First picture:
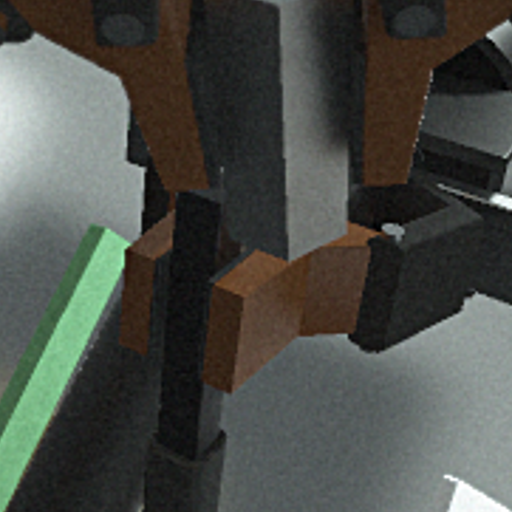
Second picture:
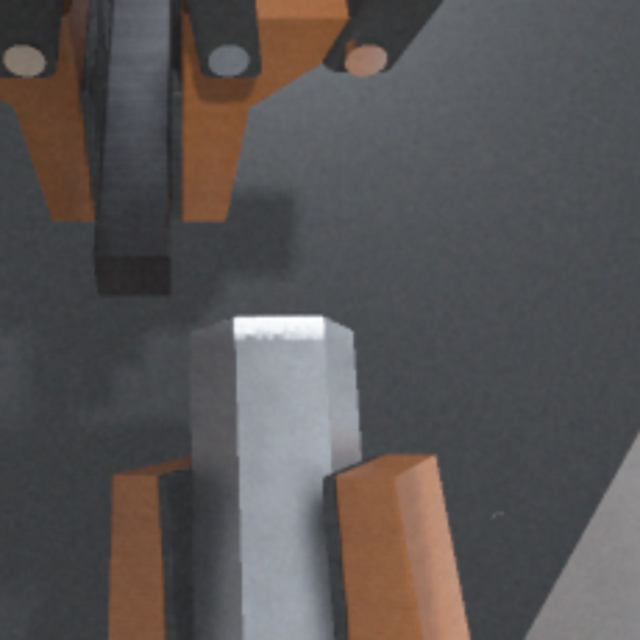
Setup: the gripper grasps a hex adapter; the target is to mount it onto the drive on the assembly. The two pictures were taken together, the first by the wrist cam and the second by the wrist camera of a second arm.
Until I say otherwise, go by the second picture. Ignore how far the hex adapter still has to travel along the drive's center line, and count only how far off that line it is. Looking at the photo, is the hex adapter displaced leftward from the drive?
No
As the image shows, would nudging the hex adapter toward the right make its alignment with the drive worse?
Yes
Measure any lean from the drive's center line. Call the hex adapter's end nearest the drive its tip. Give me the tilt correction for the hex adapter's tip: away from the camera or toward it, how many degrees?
Away from the camera, 19°
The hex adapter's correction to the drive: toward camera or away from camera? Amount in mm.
Toward camera, 7.2 mm.
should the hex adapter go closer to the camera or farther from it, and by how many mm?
closer to the camera, 7.2 mm
